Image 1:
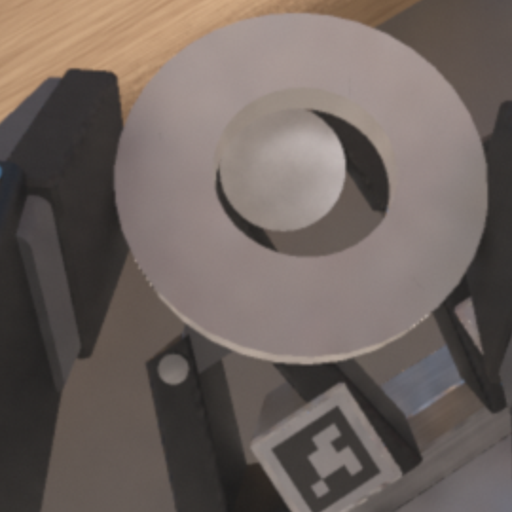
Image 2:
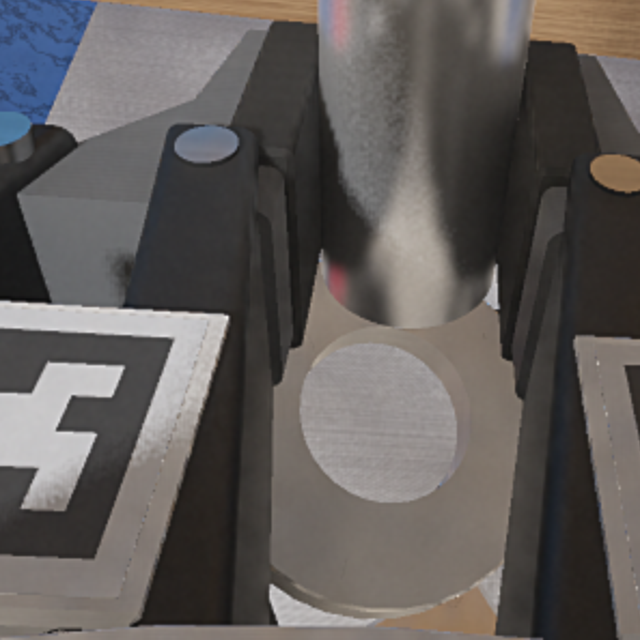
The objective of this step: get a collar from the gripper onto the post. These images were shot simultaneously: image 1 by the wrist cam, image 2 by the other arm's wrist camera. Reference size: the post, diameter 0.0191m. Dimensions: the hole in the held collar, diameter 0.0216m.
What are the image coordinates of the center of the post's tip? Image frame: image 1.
(282, 168)
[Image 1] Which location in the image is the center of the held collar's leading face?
(303, 185)
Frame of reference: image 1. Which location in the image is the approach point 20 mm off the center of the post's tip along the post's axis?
(277, 164)
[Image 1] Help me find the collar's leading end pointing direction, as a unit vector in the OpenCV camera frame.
[-0.10, 0.36, 0.93]
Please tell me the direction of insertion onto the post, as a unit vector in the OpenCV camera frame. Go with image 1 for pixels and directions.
[-0.04, -0.03, 1.00]
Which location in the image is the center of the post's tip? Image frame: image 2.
(408, 264)
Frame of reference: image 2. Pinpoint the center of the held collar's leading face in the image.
(388, 409)
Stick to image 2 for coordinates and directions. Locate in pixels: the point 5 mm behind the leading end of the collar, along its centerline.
(377, 422)
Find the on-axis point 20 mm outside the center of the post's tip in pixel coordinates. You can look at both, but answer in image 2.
(400, 383)
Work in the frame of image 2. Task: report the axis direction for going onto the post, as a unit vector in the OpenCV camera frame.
[0.08, -0.82, -0.56]
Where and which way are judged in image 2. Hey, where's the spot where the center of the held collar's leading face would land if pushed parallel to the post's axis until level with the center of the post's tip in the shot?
(395, 288)
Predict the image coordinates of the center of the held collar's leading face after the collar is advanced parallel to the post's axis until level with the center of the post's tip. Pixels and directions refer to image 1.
(303, 185)
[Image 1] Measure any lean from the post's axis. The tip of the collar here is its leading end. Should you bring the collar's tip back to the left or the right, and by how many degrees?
The right, 4°
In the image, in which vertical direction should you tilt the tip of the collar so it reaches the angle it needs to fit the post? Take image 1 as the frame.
Up
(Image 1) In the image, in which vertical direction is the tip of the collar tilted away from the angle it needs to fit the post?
Down
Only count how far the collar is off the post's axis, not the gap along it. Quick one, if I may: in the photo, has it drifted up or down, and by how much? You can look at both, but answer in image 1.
Down, 2.6 mm
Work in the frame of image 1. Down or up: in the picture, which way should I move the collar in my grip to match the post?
up
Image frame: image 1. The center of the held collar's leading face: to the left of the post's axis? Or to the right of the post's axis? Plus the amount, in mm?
Right, 3.2 mm
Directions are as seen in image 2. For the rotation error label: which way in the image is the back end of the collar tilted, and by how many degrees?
Left, 15°
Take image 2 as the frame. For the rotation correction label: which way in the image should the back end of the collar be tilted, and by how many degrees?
Right, 15°
